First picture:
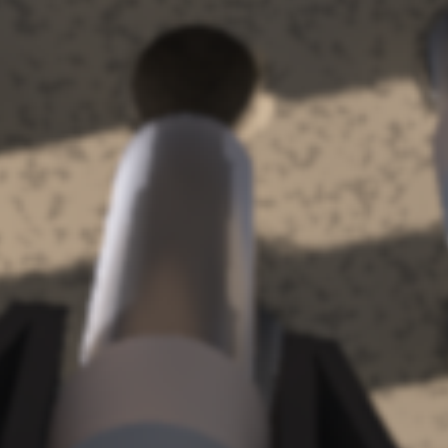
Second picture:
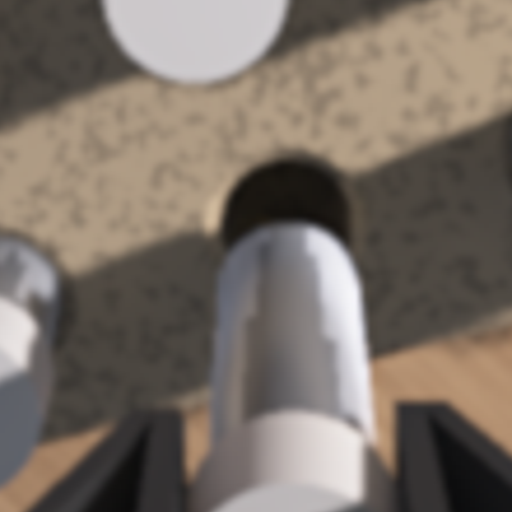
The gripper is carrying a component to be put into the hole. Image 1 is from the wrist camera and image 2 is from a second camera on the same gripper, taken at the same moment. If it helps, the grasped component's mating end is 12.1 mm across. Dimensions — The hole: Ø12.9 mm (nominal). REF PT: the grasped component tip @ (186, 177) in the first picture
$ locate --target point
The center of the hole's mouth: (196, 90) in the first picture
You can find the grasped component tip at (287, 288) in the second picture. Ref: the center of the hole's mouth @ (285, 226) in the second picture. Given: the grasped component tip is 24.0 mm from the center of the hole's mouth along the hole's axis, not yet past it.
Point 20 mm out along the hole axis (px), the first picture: (188, 161)
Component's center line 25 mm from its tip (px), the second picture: (289, 379)
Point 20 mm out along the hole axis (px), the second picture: (287, 277)
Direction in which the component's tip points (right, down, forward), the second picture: [0.04, -0.30, 0.95]
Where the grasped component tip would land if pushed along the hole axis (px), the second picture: (285, 226)
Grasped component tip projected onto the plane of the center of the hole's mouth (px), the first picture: (196, 90)

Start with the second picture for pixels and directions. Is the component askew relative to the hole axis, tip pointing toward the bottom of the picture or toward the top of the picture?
Up

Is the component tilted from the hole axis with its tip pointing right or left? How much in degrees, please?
0 degrees
